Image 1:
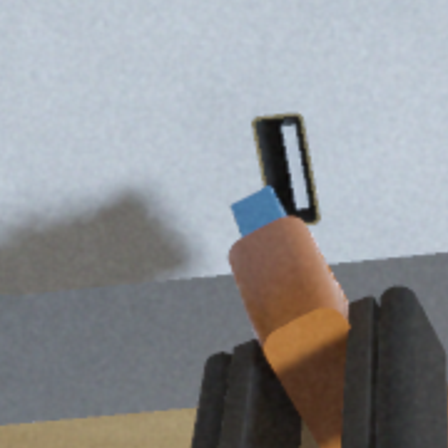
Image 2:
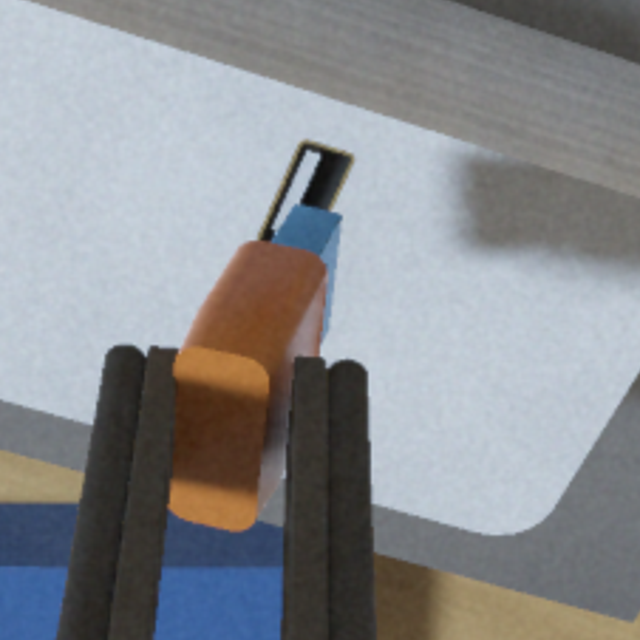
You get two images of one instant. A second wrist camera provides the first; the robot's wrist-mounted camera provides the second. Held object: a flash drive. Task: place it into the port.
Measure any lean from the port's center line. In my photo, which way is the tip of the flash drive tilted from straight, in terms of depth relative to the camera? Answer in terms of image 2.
Away from the camera

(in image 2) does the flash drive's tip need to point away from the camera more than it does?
no

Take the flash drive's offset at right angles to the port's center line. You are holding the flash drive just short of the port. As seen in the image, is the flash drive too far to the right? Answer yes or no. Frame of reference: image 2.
Yes

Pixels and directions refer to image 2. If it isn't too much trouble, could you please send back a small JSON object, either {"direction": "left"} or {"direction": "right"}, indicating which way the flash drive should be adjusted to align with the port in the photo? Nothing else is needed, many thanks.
{"direction": "left"}

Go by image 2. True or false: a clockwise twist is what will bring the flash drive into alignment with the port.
True

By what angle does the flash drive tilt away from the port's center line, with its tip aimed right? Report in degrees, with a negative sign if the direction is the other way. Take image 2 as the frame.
+14.0

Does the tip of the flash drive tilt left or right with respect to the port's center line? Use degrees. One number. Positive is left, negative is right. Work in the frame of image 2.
-14.0

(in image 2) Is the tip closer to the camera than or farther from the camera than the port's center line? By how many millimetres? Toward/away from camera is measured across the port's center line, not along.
Closer, 2.0 mm

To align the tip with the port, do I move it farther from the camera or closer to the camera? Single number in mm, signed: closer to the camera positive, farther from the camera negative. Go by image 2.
-2.0

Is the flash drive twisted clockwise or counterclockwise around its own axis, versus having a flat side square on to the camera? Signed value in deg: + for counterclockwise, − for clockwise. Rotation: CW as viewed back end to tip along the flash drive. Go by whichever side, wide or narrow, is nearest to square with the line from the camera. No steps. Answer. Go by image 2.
+19.7

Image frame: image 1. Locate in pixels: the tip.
x=275, y=240

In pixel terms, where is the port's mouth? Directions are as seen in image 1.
x=286, y=171

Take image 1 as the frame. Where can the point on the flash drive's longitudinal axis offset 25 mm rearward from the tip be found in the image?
x=324, y=365

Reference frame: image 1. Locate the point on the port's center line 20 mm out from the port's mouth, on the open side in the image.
x=263, y=251

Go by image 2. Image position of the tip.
x=311, y=267

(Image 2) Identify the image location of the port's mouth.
x=304, y=200

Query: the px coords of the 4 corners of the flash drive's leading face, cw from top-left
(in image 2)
x=293, y=202, x=343, y=212, x=329, y=331, x=281, y=321

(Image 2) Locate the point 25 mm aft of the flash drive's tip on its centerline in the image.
x=231, y=413

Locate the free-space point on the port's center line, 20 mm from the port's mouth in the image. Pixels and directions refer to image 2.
x=302, y=335

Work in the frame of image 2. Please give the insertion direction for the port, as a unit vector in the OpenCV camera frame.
[0.02, -0.61, 0.79]

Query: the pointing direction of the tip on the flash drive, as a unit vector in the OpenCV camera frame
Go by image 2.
[0.26, -0.46, 0.85]

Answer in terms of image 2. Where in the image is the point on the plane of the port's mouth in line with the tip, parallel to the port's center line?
x=312, y=183

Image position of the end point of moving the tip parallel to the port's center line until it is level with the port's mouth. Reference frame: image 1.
x=289, y=189

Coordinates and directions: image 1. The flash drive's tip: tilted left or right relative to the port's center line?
Left

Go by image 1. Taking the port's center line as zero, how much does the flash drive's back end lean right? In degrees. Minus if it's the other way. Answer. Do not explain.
+16.6
